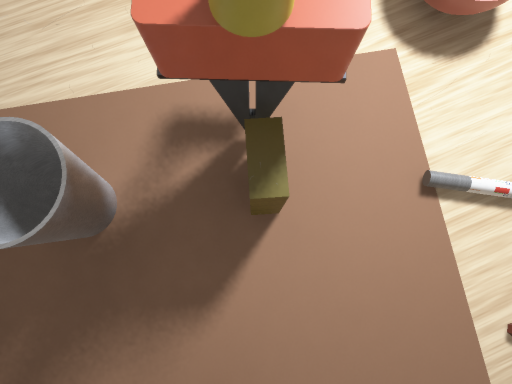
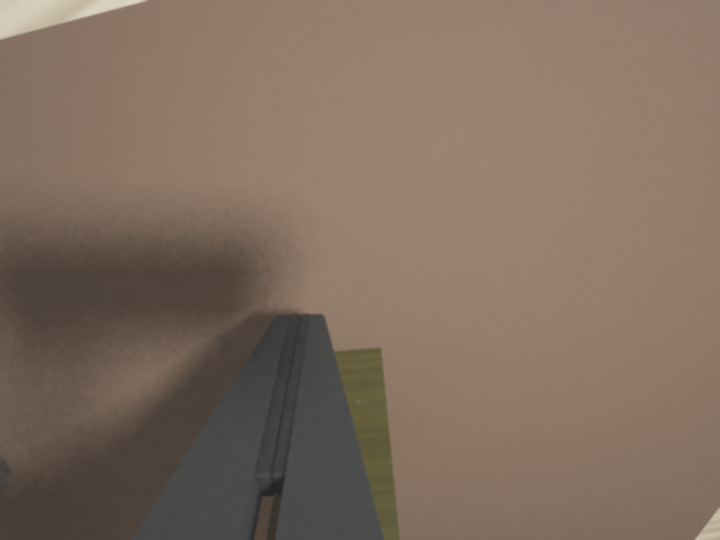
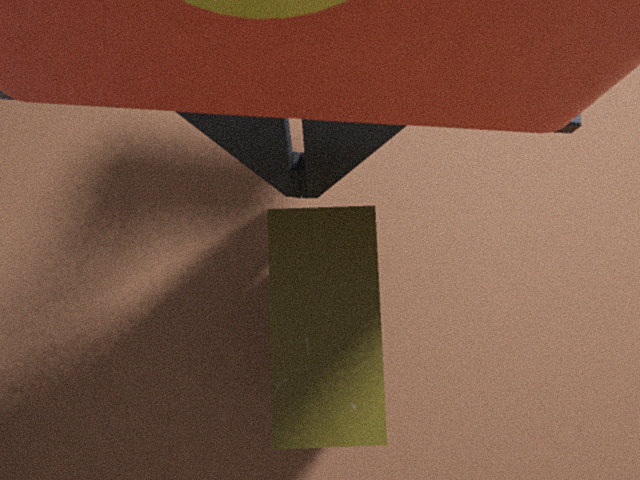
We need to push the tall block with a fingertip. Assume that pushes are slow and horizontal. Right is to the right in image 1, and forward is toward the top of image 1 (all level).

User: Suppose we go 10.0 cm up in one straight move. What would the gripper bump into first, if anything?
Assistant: Nothing
